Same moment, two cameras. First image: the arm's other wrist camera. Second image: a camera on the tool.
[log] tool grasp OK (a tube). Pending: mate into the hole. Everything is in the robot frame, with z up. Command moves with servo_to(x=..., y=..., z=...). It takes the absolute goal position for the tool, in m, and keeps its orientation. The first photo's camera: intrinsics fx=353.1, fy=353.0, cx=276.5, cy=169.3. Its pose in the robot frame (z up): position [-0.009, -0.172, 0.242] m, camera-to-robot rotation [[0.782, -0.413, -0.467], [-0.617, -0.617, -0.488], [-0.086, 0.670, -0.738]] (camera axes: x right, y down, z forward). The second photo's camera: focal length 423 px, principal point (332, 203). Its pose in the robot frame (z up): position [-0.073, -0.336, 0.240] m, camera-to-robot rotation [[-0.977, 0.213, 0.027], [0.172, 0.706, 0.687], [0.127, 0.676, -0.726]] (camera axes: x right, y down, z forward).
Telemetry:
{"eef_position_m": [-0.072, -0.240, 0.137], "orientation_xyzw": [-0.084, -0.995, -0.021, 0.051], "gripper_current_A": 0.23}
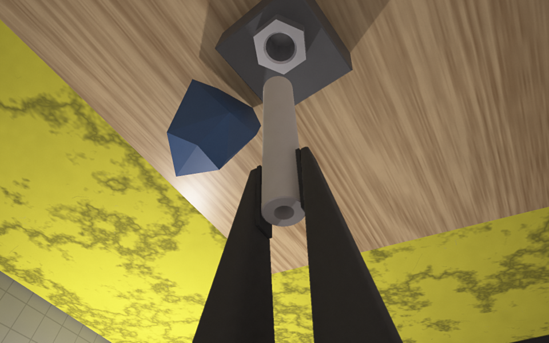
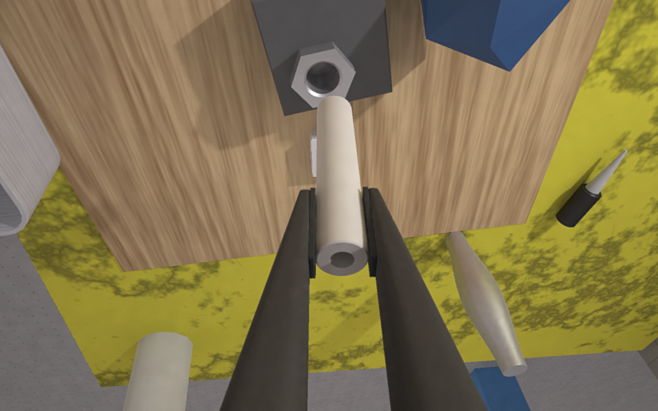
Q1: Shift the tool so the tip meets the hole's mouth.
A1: servo_to(x=-0.071, y=-0.235, z=0.096)
